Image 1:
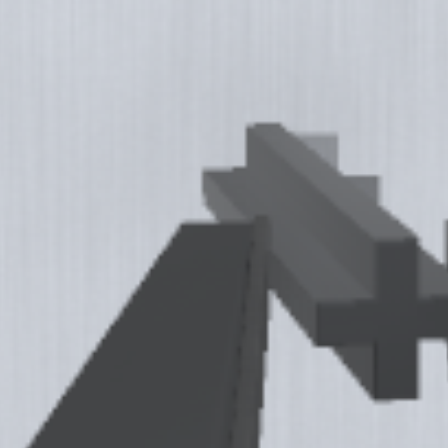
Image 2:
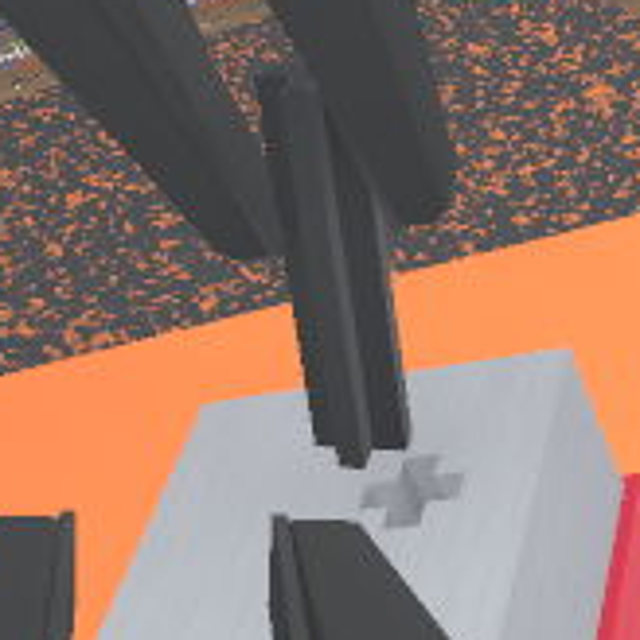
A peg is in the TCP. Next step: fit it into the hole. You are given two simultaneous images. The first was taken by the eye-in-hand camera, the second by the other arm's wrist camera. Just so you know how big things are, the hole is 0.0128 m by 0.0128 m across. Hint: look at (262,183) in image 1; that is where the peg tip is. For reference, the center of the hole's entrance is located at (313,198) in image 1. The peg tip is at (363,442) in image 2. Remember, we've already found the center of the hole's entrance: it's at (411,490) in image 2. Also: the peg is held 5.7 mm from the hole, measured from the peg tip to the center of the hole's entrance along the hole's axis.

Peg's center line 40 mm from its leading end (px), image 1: (366,288)
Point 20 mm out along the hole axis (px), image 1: (310,268)
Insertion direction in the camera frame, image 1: [0.01, -0.21, 0.98]
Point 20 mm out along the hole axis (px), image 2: (350,361)
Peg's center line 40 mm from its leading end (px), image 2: (318,143)
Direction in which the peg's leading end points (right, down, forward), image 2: [0.18, 0.85, 0.50]
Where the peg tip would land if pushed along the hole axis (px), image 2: (380,477)
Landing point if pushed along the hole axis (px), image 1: (264,165)
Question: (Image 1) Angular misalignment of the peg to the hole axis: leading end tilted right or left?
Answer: Left
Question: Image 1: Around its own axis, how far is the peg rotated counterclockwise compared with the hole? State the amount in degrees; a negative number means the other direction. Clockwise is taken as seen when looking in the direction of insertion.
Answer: 0
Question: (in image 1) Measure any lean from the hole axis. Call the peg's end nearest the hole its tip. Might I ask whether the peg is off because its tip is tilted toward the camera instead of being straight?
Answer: No
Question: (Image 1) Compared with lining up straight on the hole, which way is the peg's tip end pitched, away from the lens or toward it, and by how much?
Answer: Away from the lens, 7°
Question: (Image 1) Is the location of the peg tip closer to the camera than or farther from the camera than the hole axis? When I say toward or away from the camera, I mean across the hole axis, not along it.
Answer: Closer
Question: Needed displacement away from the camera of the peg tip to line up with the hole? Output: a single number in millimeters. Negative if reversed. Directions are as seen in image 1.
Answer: 2.9
